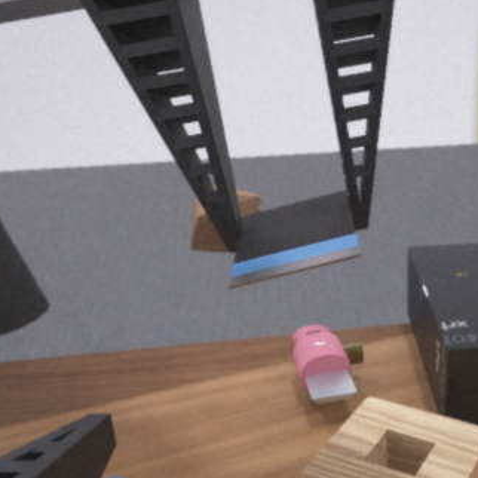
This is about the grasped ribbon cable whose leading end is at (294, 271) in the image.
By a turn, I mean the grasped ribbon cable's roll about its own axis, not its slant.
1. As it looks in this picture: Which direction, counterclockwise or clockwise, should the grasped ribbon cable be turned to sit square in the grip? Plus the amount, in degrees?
clockwise, 4°
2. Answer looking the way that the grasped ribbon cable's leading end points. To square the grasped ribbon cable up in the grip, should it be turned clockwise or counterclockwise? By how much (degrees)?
counterclockwise, 4°
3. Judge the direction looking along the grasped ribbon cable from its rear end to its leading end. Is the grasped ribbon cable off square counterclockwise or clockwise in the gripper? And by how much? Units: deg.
clockwise, 4°
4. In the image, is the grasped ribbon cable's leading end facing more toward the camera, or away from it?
toward
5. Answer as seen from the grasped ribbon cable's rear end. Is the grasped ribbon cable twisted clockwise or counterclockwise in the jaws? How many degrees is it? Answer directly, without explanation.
clockwise, 4°
